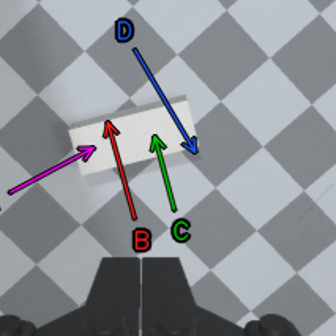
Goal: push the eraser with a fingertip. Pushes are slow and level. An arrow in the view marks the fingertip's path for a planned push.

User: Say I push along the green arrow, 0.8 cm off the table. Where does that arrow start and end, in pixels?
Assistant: From [174, 209] to [154, 136]

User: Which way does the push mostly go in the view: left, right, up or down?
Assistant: up

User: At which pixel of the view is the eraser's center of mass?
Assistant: [134, 134]

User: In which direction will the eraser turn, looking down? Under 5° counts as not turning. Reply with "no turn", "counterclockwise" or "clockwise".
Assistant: counterclockwise
